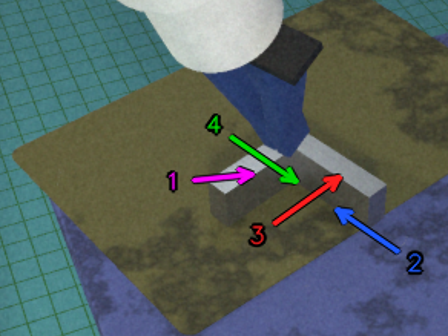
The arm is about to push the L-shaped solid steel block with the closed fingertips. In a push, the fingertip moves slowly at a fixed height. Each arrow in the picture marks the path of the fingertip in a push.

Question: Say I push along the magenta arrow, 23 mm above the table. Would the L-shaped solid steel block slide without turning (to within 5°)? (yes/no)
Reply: no
